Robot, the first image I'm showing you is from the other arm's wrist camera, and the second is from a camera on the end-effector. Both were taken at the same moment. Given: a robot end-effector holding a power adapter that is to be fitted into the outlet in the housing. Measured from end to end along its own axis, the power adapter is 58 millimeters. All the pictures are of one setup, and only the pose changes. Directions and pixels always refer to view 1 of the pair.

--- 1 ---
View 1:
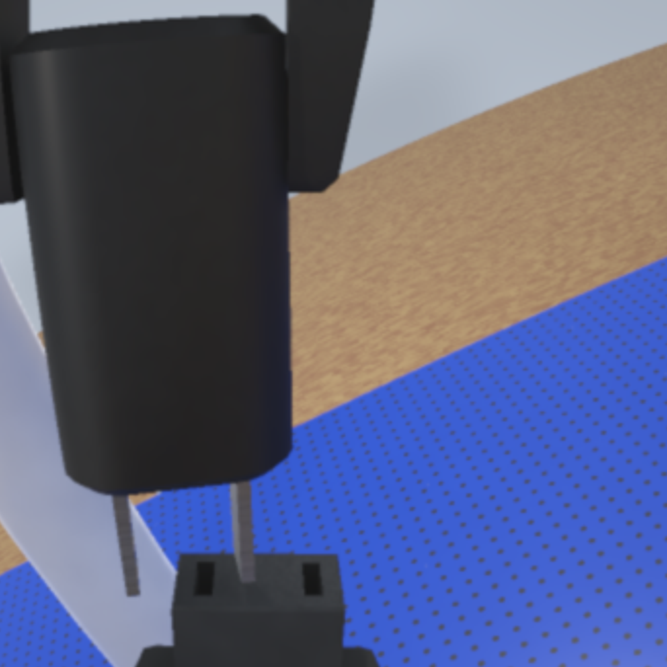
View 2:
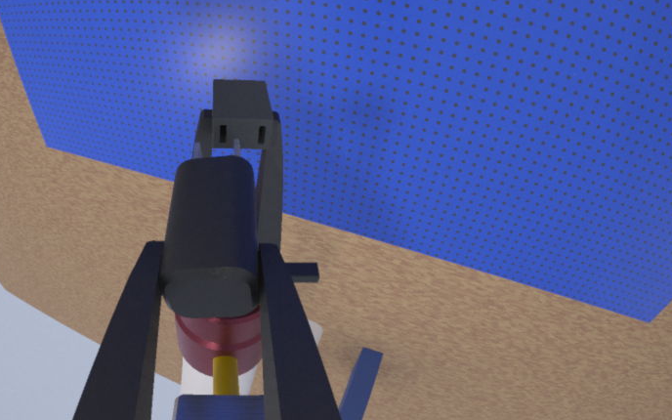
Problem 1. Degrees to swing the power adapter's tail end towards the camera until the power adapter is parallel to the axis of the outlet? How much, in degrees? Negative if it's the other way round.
-2
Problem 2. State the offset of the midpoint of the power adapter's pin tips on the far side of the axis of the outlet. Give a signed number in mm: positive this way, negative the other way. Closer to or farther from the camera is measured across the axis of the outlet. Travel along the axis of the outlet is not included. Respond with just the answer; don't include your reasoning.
-3.1
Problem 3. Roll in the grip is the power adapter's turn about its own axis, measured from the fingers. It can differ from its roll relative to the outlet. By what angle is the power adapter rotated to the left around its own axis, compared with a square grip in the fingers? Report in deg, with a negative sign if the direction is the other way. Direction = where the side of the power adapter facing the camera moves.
-9
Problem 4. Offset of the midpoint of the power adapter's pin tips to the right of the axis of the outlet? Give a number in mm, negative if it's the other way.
-8.0

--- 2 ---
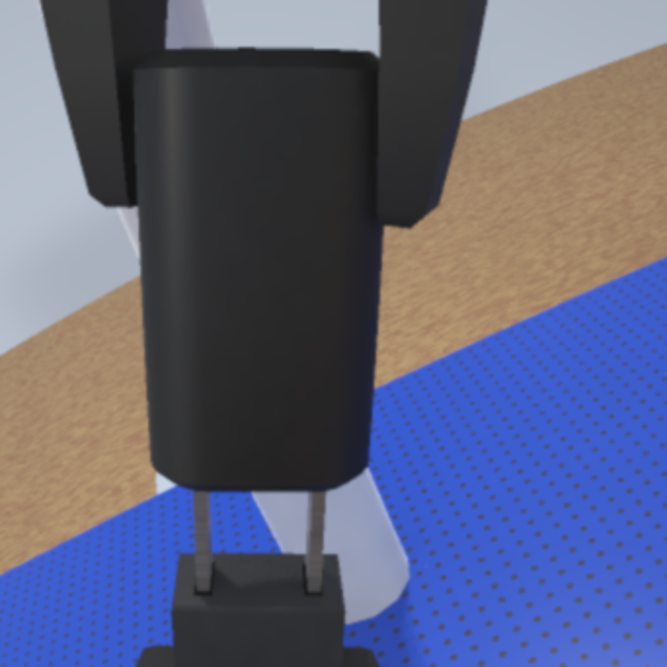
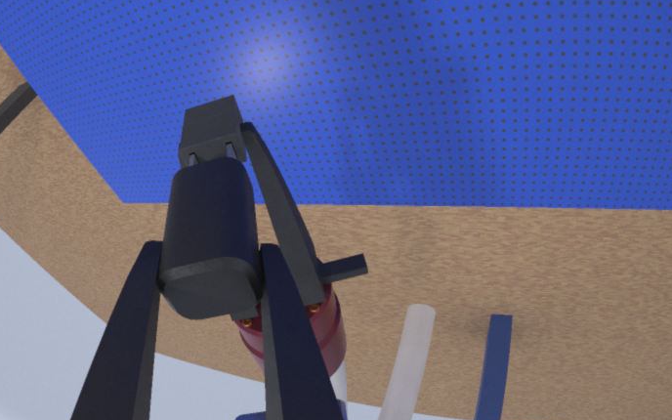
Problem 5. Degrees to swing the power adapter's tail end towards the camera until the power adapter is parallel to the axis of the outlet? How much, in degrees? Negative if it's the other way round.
0
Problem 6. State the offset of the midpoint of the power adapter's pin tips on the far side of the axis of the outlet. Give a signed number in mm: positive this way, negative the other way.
-0.2
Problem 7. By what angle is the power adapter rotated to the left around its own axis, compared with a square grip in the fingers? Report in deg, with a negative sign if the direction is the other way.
-21
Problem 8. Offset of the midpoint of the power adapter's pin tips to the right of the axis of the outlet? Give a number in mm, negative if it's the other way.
0.0

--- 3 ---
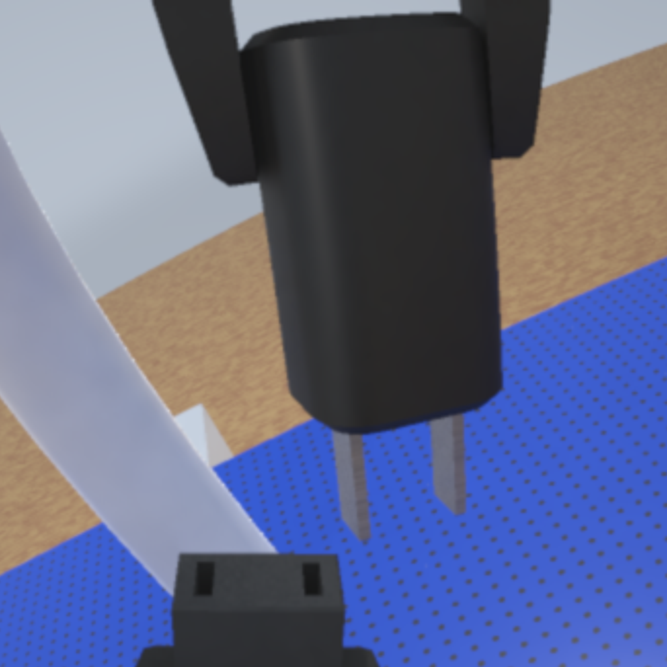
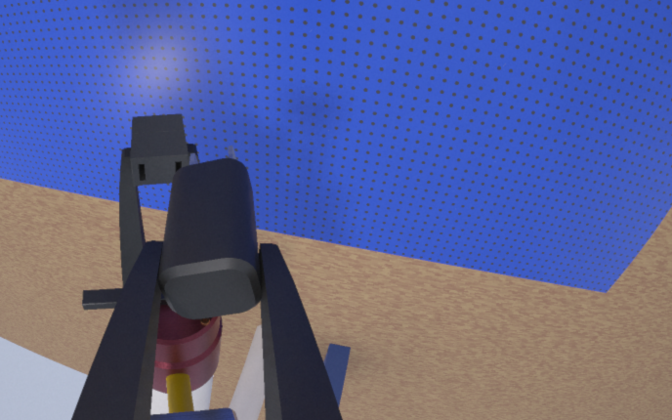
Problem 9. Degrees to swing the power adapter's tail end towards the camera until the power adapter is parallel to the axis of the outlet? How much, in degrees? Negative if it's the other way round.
0
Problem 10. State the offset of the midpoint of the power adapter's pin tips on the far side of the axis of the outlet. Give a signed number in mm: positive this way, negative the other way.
9.2
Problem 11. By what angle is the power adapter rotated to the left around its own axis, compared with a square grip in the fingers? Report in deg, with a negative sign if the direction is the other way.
-15
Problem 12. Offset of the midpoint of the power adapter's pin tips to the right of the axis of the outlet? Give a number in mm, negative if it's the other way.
17.1

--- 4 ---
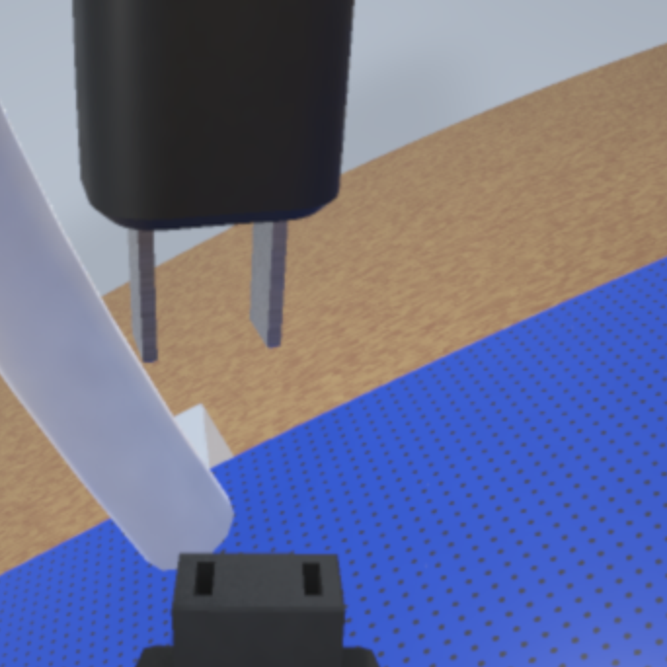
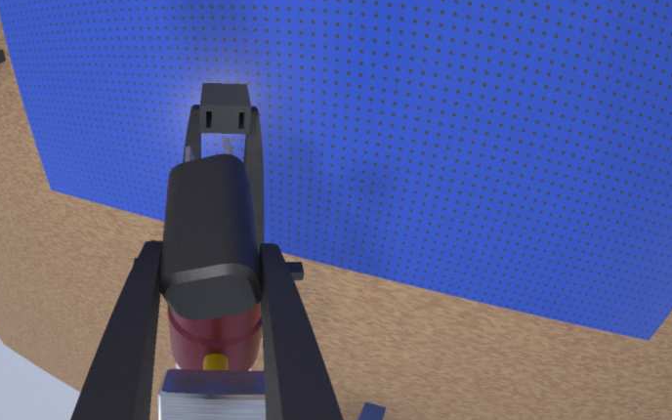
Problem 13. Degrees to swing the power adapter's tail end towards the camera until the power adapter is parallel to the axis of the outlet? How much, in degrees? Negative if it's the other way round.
-10
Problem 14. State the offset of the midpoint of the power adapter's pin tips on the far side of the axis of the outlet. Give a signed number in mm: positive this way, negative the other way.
1.3
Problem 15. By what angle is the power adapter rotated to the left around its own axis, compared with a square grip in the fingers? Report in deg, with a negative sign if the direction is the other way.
-17
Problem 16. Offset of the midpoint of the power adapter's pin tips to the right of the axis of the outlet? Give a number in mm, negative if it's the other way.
-5.6
